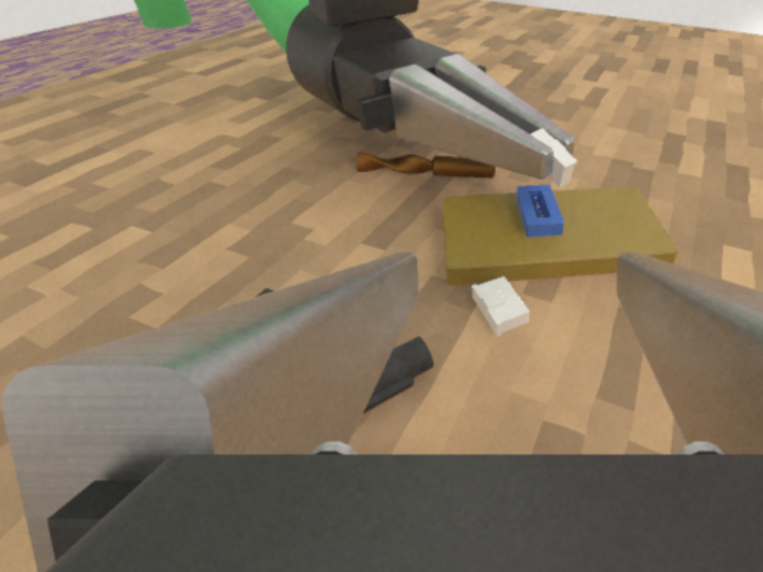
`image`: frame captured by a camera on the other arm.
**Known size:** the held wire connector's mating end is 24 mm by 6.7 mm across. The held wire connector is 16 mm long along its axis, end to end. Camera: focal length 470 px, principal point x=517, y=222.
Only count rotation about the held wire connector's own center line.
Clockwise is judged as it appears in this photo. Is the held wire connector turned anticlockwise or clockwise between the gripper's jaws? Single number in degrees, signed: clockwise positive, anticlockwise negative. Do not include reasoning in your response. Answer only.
6

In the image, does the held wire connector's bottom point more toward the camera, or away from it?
away

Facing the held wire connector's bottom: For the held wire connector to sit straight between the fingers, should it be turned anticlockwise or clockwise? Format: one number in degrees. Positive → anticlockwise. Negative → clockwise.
-6
